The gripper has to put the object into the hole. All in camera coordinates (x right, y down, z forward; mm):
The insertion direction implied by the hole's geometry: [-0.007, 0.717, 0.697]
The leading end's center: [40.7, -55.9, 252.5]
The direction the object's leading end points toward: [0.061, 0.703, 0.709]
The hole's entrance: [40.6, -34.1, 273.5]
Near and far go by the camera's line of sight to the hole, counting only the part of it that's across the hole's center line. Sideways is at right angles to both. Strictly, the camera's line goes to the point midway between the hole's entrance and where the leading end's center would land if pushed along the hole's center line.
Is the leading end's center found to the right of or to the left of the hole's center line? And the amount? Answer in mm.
0.1 mm left
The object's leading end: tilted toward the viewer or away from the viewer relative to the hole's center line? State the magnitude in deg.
2° away
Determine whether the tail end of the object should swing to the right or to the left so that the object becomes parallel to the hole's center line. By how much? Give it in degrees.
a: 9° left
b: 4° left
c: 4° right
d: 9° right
c
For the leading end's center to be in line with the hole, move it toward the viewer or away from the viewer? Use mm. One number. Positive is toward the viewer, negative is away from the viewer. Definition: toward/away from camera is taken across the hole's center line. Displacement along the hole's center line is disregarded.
+0.2
